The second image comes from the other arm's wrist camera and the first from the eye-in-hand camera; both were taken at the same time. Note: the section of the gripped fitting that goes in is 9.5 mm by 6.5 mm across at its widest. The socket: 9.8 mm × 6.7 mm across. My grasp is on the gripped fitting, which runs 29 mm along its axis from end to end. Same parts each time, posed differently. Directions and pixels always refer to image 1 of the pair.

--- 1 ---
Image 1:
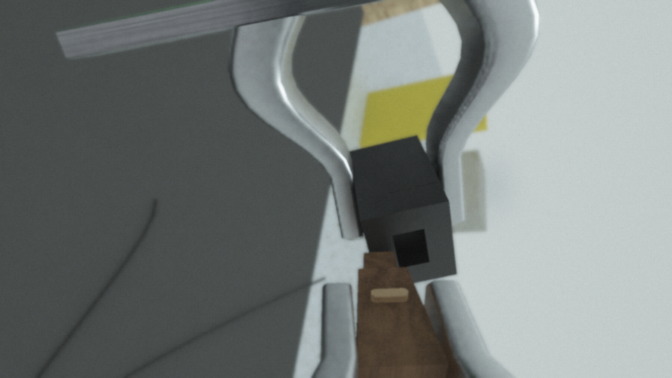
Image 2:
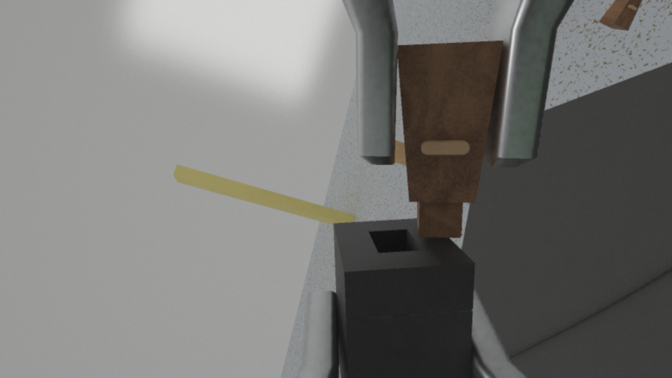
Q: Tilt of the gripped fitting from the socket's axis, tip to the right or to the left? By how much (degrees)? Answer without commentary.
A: right, 1°
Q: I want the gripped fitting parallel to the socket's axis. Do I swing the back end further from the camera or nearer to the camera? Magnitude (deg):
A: nearer, 1°
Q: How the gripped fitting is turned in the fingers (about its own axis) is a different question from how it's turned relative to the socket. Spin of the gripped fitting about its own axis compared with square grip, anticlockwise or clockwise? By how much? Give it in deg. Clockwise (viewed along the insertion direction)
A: clockwise, 1°
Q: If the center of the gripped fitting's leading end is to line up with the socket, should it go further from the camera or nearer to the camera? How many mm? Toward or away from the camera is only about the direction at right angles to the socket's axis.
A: nearer, 2.5 mm
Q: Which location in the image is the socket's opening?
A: (411, 249)
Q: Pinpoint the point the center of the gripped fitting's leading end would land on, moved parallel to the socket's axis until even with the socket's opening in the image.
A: (377, 265)
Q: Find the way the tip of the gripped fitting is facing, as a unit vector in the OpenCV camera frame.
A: [-0.04, -0.56, 0.83]

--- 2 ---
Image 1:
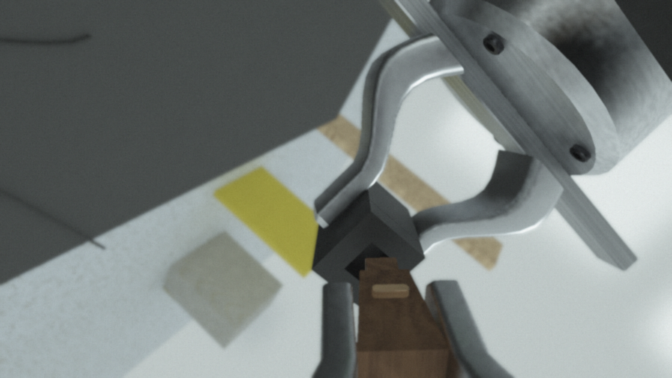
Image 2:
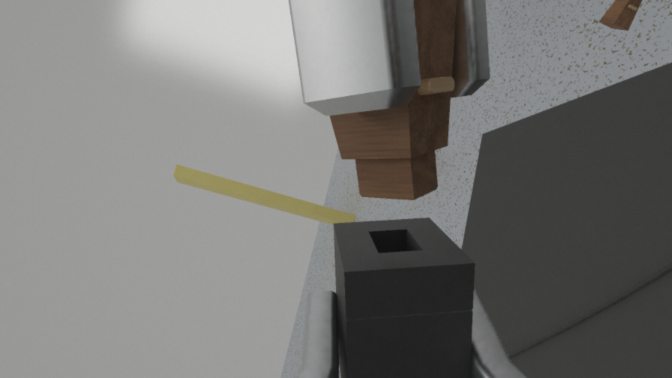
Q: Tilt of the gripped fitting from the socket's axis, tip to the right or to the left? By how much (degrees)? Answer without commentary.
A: left, 2°
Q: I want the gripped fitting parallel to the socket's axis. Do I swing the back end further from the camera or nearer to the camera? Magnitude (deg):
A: nearer, 6°
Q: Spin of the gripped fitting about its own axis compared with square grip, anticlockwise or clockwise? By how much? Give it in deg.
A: 0°
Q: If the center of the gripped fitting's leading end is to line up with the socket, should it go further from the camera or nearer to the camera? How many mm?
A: further, 2.2 mm
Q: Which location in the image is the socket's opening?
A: (367, 264)
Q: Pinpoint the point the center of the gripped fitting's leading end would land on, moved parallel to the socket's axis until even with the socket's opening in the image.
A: (377, 255)
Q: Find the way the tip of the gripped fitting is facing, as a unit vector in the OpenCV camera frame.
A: [-0.01, -0.44, 0.90]

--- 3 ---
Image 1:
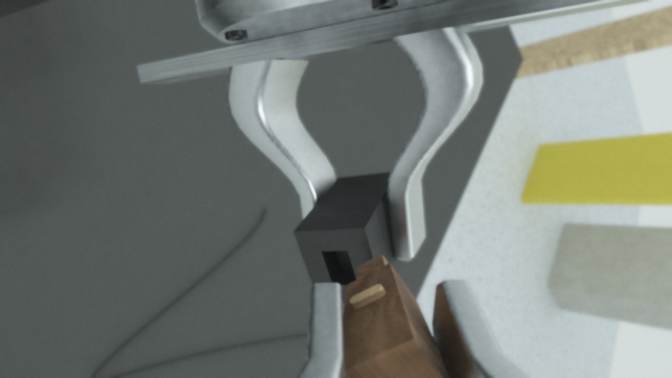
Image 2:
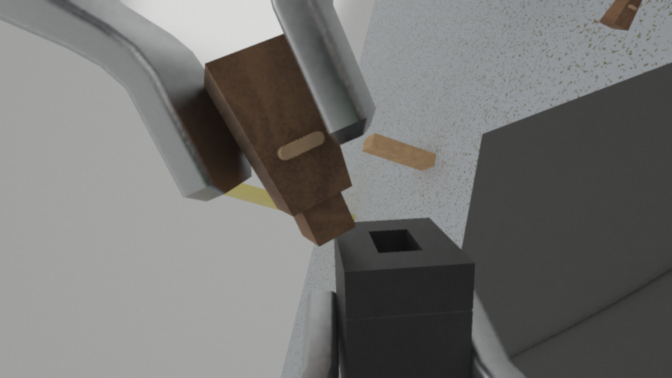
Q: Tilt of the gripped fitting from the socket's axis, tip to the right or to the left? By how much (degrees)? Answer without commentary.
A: left, 20°
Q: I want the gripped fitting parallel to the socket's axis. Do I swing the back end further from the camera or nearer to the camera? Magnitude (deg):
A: further, 10°
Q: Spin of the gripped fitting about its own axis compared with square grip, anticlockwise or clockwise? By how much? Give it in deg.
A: anticlockwise, 31°
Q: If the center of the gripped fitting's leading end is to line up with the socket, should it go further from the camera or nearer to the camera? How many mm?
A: further, 5.8 mm
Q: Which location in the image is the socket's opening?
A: (339, 268)
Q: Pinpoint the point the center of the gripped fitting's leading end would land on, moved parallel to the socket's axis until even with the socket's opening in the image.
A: (382, 269)
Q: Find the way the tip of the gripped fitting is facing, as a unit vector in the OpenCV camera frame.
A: [-0.01, -0.44, 0.90]

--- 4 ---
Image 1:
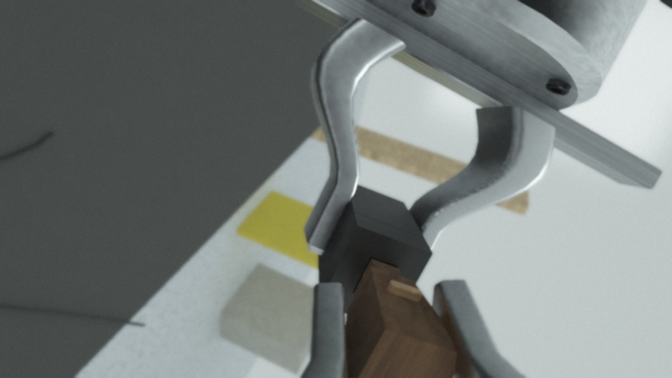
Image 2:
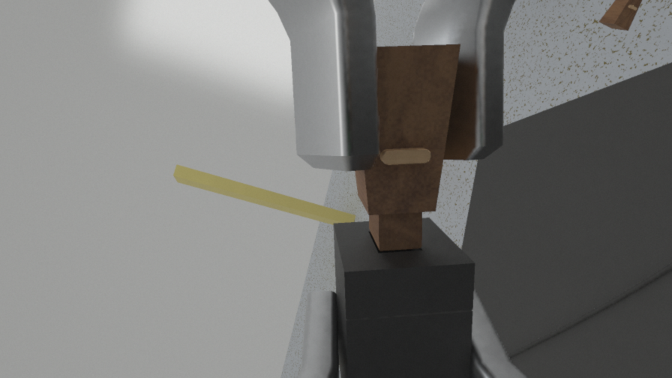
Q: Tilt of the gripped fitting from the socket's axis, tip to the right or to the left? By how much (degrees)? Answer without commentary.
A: 0°
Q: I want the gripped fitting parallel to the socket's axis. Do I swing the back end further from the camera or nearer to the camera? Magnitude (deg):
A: 0°
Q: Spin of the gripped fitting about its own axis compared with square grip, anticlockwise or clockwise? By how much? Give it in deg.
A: clockwise, 24°
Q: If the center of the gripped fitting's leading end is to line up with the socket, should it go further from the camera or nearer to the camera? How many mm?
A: 0.0 mm
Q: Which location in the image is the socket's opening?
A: (375, 279)
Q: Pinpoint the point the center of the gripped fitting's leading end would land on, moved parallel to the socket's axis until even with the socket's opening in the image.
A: (375, 279)
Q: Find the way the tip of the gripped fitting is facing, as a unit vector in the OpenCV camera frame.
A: [-0.05, -0.35, 0.94]
